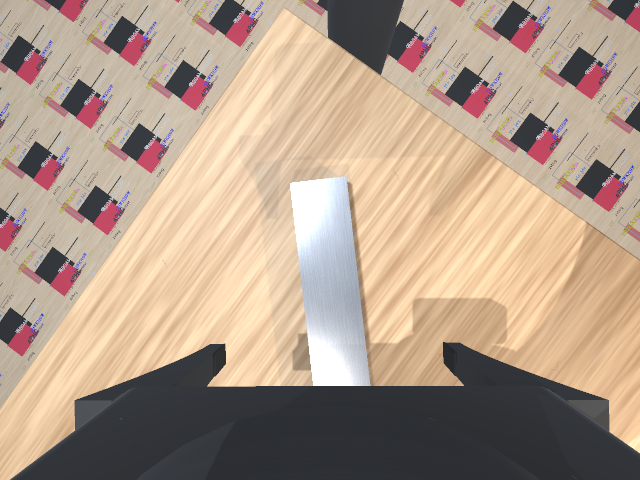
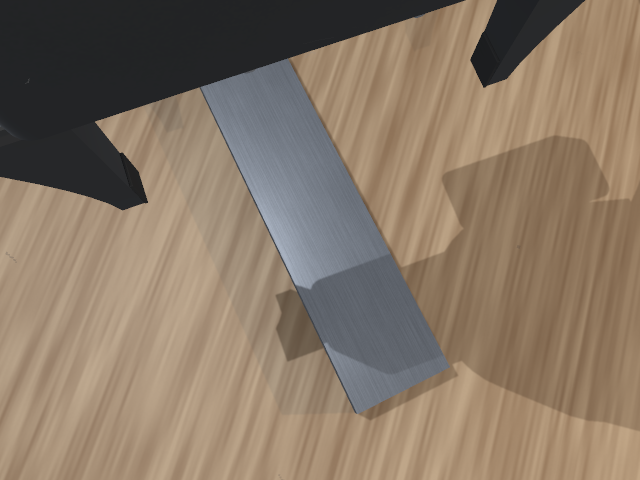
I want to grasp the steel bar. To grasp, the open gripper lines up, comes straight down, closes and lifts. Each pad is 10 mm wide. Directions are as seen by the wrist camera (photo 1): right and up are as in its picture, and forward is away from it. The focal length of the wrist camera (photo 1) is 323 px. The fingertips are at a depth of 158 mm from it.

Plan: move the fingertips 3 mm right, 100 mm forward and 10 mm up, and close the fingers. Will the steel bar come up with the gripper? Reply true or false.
true
